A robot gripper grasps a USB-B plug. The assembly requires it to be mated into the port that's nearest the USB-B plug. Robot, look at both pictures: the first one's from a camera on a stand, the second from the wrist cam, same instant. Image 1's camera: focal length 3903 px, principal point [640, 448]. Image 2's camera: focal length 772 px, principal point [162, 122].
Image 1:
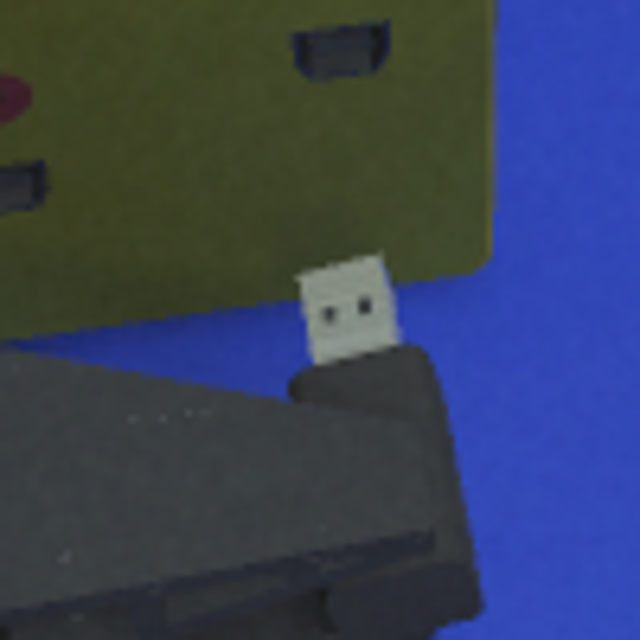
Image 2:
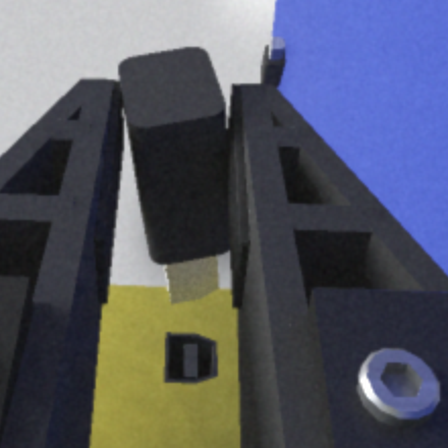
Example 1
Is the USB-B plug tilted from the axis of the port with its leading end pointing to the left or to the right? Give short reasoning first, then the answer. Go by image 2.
Leading end at [191, 278]
30 mm back along its center line: [174, 126]
If it were straight, that would be at [200, 125]
The difference has a component of 26.1 px to the left
At about 8.24 px/mm, that's 26.1 / 8.24 = 3.2 mm
Its tail end leans asin(3.2 / 30) = 6° that way, so its leading end points to the right
Answer: right
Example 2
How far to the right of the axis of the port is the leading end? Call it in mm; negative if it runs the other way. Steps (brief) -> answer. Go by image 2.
Leading end at [191, 278], port at [191, 357]
Gap along the axis ≈ 26.8 mm
Pushed straight in, it lands at [185, 376]
Its miss has a component of 4.7 px to the left
Scale that way ≈ 5.84 px/mm
Offset = 4.7 / 5.84 = 0.8 mm
Answer: -0.8
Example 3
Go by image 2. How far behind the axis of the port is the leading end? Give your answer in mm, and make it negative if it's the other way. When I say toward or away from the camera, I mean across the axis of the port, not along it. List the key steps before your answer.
Image 2: leading end at [191, 278], port at [191, 357]
Image 1: leading end at [347, 283], port at [342, 51]
Let g be the gap along the axis, d the offset away from image 2's camera, and s the offset to the right in image 2
s ≈ -0.8 mm
In image 2 it looks 11.1 mm out along the axis: 0.53 g + 0.85 d = 11.1
In image 1 it looks 21.8 mm out along the axis: 0.84 g + 0.06 d + 0.54 s = 21.8
Solving: g = 26.7 mm, d = -3.6 mm
Answer: -3.6
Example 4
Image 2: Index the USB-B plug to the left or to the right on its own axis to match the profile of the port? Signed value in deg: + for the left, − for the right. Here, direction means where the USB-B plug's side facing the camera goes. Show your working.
Across its leading end, its midline runs from [166, 283] to [215, 273]
Matched to the port, that would run from [166, 279] to [216, 277]
So it's rolled about 11° to the right
Answer: 11
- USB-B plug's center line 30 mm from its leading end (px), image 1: [394, 544]
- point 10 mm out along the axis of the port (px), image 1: [357, 136]
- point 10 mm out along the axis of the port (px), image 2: [193, 324]
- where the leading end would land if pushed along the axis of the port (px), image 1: [306, 51]
